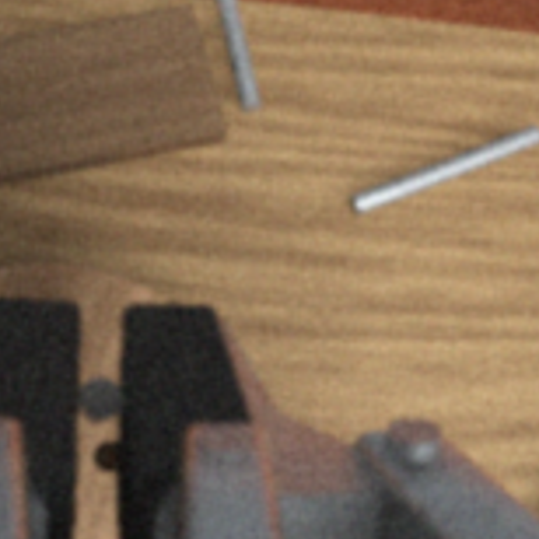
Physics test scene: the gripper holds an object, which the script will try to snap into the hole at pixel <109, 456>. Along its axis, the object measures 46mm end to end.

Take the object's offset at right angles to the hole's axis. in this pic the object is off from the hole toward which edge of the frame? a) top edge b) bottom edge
a
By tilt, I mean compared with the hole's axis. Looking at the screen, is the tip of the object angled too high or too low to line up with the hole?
Too high
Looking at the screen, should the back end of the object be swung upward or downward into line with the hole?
upward
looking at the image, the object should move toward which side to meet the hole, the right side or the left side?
the right side
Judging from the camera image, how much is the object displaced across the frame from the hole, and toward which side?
2.0 mm toward the left
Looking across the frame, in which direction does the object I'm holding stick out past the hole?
To the left.
